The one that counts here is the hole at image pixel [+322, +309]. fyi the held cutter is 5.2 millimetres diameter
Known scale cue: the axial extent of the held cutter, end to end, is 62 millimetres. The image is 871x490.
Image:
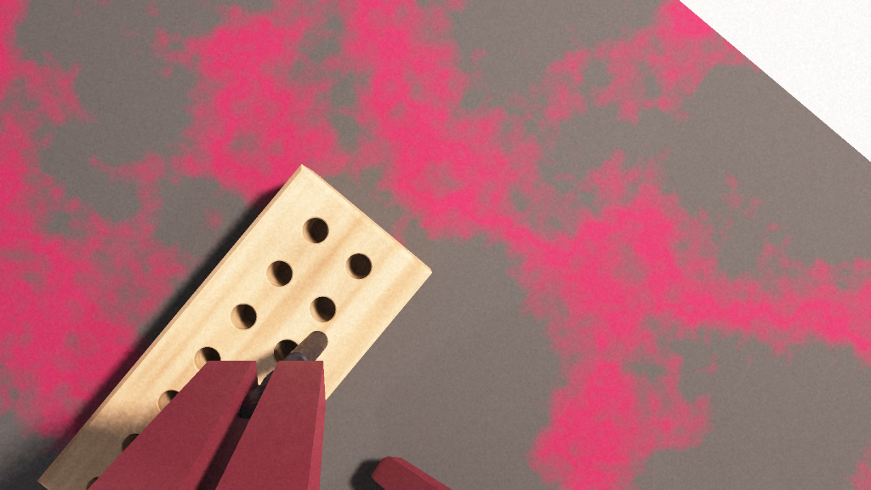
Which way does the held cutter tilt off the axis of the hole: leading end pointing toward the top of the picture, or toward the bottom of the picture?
Up

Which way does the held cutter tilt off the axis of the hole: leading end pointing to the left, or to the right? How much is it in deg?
1° right

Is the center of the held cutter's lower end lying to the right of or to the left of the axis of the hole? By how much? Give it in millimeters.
0 mm

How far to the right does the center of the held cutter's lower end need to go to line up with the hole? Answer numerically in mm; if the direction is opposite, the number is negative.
0

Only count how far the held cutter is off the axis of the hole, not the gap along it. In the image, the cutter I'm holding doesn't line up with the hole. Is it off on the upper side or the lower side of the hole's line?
lower

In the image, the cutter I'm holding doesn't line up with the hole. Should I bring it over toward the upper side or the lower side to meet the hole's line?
upper
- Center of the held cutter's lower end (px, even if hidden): (317, 340)
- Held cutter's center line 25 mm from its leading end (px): (298, 362)
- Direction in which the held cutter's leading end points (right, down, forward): [0.00, -0.04, 1.00]
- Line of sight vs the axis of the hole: 10°

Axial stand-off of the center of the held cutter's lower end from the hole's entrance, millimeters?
Can't tell exactly from nearly end-on: roughly 0 to 15 mm. A side view would help.
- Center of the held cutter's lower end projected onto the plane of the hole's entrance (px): (323, 334)
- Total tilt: 2°
